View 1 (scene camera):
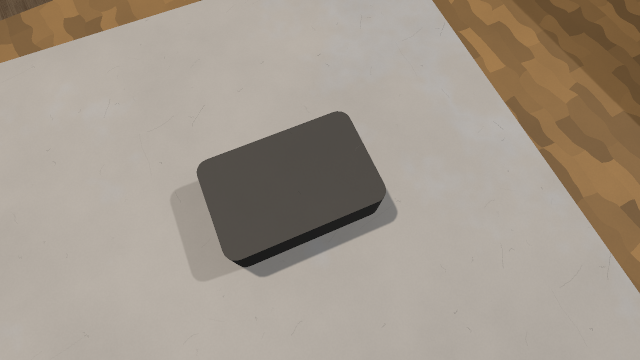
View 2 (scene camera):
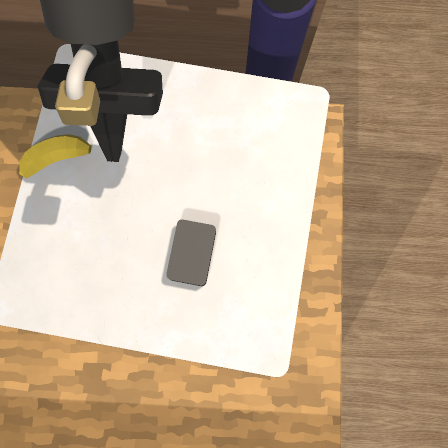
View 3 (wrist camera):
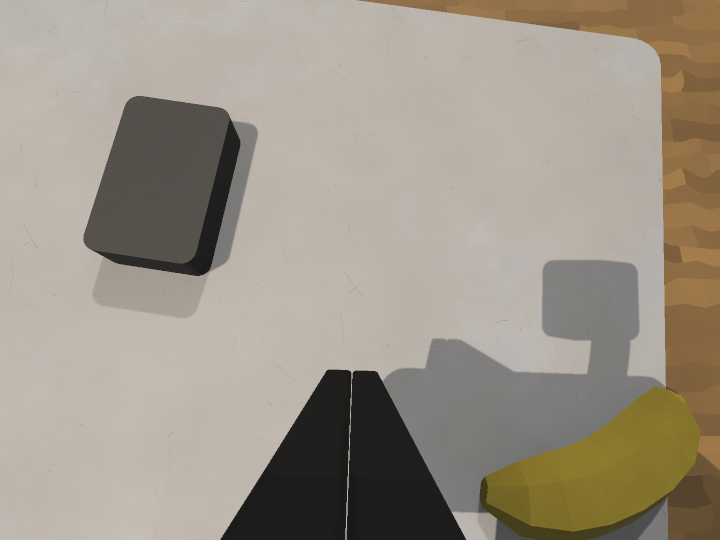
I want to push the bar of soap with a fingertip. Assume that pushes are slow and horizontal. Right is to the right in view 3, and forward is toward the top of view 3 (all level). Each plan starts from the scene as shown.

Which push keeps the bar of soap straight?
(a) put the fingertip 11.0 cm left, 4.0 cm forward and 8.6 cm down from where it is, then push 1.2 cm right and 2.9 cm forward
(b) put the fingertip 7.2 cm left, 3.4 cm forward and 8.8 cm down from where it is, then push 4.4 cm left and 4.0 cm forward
(a)
